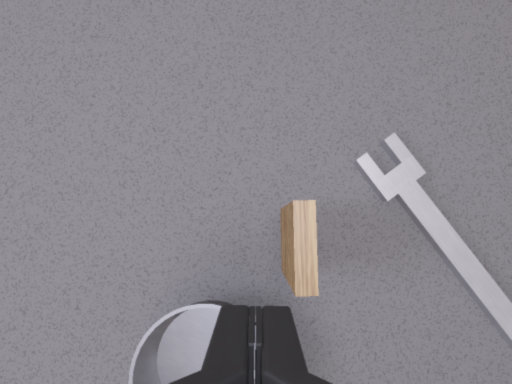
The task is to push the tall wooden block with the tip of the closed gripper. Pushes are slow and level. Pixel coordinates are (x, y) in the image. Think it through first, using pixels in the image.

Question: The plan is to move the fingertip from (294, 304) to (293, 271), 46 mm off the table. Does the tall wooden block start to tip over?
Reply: Center of mass: (295, 242)
The push is 46 mm up, and the edge of the base is 34 mm past the center of mass.
Tipping takes table friction over about 0.7, and most tables have less.
Answer: No
